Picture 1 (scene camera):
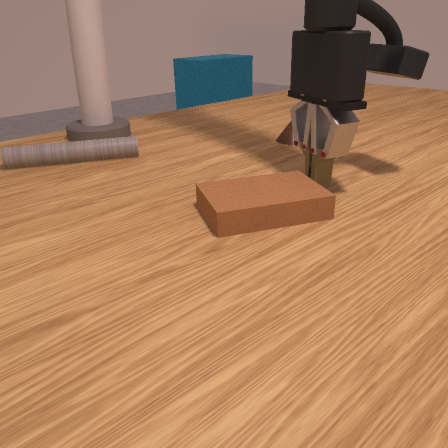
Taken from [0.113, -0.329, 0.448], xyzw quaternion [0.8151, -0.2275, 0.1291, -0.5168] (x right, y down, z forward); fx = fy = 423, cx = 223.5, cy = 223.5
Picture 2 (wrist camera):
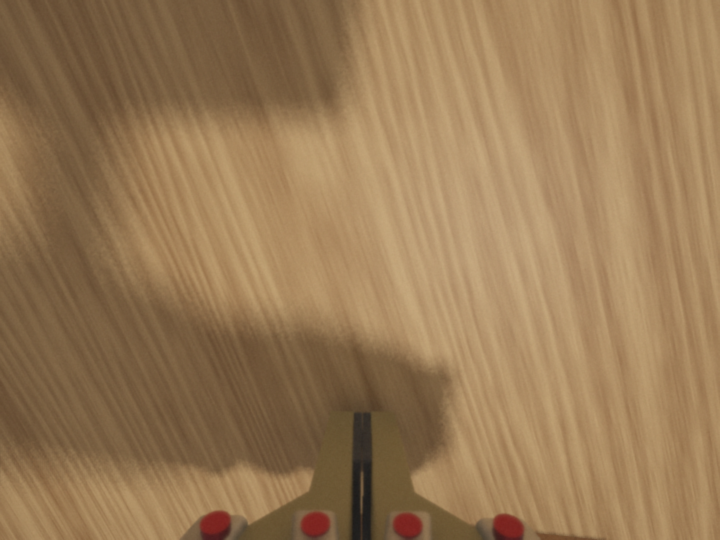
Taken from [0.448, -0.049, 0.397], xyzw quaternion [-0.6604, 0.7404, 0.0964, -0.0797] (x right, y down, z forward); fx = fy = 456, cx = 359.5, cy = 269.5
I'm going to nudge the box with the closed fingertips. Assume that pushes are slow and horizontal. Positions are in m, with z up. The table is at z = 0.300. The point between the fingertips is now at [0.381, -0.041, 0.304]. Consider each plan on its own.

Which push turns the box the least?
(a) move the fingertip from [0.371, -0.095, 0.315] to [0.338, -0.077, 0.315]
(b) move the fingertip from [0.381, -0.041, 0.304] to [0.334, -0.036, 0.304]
(a)

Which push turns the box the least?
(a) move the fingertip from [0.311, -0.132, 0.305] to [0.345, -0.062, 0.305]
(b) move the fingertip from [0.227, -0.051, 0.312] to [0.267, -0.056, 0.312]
(b)

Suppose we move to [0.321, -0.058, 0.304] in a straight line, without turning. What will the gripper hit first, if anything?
The box

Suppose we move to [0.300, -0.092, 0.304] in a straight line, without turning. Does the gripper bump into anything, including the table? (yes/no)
yes
